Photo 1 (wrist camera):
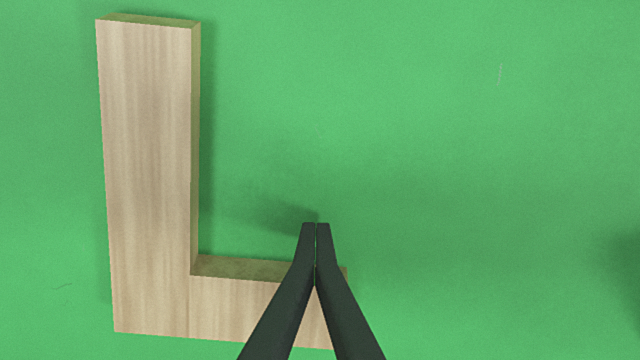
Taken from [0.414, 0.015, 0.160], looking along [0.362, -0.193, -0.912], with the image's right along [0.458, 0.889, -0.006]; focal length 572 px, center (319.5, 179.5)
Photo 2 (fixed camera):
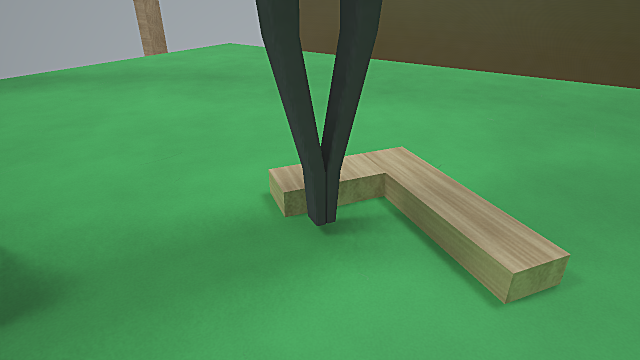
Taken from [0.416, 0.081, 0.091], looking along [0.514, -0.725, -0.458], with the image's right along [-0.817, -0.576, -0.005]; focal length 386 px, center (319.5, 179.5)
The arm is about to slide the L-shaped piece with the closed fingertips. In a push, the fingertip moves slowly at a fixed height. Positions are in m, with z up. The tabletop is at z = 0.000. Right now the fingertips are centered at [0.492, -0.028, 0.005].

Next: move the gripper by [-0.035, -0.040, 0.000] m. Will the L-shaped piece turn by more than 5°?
Yes
